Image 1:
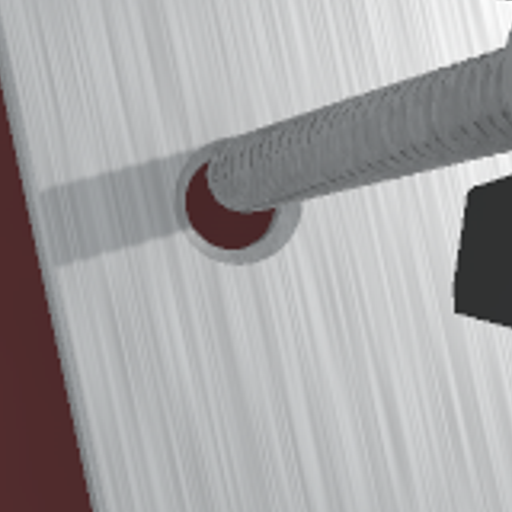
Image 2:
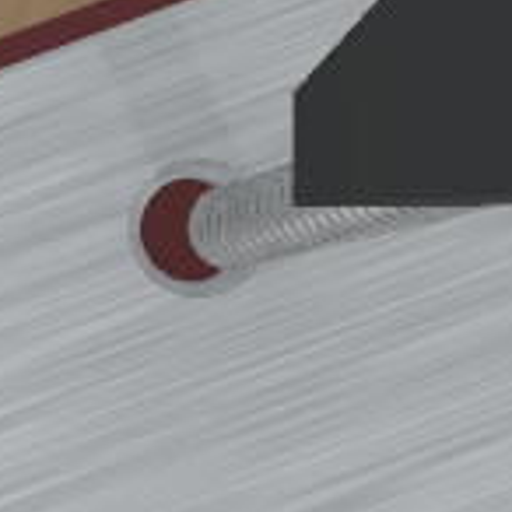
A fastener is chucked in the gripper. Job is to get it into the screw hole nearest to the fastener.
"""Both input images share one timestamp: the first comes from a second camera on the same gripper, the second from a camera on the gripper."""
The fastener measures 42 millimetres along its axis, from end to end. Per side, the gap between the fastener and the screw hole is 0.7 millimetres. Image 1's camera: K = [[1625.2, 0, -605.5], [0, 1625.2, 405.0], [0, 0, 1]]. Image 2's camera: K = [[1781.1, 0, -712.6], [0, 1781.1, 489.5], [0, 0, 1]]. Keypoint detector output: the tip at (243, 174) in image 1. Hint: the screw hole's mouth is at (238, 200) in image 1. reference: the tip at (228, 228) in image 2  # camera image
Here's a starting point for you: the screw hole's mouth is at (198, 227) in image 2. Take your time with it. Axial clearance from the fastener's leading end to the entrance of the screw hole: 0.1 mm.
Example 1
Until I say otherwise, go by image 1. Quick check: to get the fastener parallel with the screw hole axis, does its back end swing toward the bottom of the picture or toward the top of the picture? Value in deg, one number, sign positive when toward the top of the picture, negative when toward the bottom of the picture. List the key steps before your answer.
Tip at (243, 174)
20 mm back along its center line: (409, 127)
If it were straight, that would be at (409, 127)
The difference has a component of 0.0 px toward the bottom of the picture
At about 15.85 px/mm, that's 0.0 / 15.85 = 0.0 mm
Its back end leans asin(0.0 / 20) = 0° that way
So: 0
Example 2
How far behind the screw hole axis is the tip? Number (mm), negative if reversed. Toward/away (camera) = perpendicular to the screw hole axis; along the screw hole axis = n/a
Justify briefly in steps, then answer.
Image 1: tip at (243, 174), screw hole at (238, 200)
Image 2: tip at (228, 228), screw hole at (198, 227)
Let g be the gap along the axis, d the offset away from image 1's camera, and s the offset downward in image 1
s ≈ -1.8 mm
In image 1 it looks 0.8 mm out along the axis: 0.47 g + 0.88 d + 0.01 s = 0.8
In image 2 it looks 0.6 mm across the axis (down is positive): 0.99 d + 0.12 s = 0.6
Solving: g = 0.2 mm, d = 0.8 mm
So: 0.8
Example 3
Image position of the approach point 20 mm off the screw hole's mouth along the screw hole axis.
(403, 158)
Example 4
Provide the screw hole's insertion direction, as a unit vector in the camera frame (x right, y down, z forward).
[0.00, 0.01, 1.00]
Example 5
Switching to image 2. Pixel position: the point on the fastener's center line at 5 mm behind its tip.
(268, 216)
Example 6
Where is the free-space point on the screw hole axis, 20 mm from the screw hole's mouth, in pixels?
(376, 174)
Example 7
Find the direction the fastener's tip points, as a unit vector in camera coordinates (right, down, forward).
[0.00, 0.01, 1.00]
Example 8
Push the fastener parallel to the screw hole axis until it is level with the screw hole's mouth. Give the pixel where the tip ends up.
(227, 228)
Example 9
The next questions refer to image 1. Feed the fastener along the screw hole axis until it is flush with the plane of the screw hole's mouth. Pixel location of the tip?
(242, 174)
